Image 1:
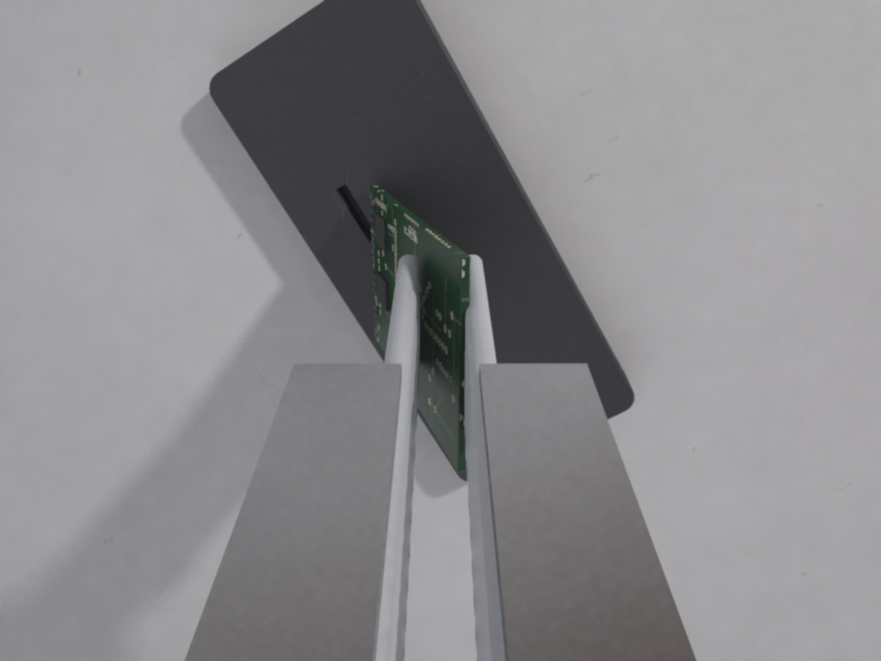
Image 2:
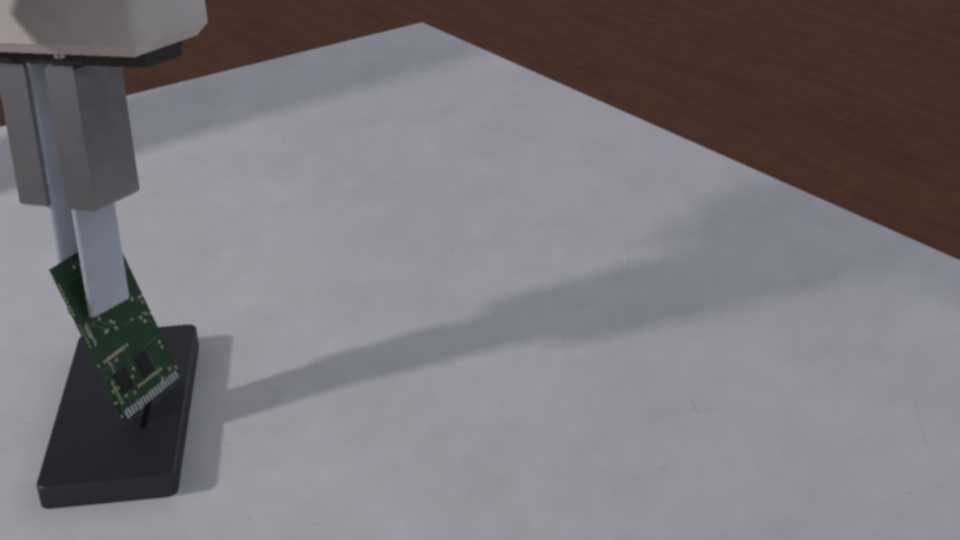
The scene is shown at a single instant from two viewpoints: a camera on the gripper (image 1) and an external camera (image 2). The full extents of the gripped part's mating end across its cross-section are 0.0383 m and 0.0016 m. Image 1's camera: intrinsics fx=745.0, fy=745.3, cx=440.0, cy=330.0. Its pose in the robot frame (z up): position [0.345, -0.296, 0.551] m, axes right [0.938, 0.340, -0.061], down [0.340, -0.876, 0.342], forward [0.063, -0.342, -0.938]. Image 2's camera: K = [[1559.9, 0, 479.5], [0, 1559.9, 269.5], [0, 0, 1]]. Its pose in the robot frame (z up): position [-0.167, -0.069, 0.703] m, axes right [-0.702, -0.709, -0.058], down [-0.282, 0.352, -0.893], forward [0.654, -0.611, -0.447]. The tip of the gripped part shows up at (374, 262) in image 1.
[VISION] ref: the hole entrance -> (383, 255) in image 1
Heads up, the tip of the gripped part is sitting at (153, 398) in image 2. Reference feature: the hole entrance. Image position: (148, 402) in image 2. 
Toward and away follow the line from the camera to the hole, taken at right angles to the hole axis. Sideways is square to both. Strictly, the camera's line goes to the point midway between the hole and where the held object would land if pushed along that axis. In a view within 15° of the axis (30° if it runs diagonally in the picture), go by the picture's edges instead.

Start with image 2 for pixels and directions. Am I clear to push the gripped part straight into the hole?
Not yet. Tilt the gripped part's tail end 14.8° right and 14.3° closer to the camera, pivoting on its tip. Roll it 30.7° counterclockwise, as seen from its tail end. Move the gripped part 2 mm left. Then push it straight in.
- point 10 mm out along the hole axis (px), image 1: (378, 266)
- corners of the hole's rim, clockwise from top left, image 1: (336, 189), (345, 183), (428, 318), (419, 323)
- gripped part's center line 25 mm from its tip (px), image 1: (399, 292)
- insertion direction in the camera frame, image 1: [0.06, -0.34, 0.94]
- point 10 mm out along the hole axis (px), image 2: (144, 382)
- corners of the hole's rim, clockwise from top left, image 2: (149, 379), (155, 378), (146, 427), (139, 428)
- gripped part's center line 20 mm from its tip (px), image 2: (132, 356)
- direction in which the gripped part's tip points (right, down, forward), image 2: [0.36, 0.89, 0.27]
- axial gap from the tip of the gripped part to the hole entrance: 2 mm
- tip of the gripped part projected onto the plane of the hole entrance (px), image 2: (153, 402)
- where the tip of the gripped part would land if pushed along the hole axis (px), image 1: (375, 260)

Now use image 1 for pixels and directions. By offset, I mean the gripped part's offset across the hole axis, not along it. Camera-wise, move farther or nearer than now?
Nearer
